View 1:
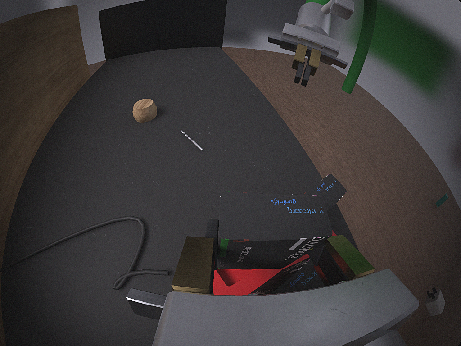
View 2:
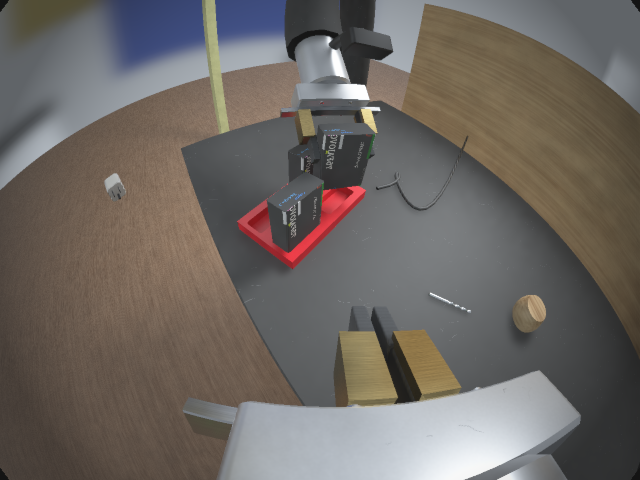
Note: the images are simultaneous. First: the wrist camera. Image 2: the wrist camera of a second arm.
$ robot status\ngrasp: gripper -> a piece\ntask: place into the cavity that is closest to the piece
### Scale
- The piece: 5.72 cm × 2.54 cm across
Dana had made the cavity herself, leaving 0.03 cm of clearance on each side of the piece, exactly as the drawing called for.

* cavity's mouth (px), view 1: (245, 260)
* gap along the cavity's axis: 27.6 mm
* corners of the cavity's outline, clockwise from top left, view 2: (312, 205), (338, 183), (354, 191), (329, 214)
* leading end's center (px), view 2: (336, 181)
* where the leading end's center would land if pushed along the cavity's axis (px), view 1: (245, 260)
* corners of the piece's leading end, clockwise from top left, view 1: (218, 240), (282, 240), (285, 268), (216, 268)
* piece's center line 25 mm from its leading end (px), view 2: (340, 165)
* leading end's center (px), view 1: (251, 255)
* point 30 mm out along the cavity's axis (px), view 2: (337, 180)
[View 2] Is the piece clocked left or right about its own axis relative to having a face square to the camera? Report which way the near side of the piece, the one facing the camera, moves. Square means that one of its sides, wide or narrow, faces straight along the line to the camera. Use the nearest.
right
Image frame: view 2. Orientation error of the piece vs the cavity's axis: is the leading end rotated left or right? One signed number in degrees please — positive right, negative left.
-3
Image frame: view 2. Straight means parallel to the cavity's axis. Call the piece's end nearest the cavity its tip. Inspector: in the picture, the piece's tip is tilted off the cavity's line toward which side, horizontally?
Left
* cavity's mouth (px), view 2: (334, 198)
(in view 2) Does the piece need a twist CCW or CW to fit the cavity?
It needs a 35° twist CCW.
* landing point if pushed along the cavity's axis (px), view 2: (334, 198)
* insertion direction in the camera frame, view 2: [-0.06, 0.61, 0.79]
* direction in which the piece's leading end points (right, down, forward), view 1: [-0.06, 0.65, 0.75]
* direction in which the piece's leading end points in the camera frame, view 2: [-0.10, 0.59, 0.80]
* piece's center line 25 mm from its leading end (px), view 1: (258, 246)
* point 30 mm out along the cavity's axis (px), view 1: (252, 254)
